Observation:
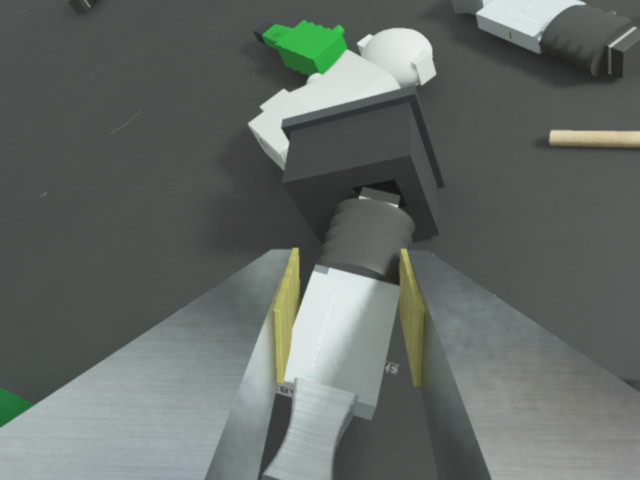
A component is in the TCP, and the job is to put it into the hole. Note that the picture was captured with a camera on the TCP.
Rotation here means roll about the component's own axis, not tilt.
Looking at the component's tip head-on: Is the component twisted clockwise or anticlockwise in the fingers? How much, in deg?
anticlockwise, 7°
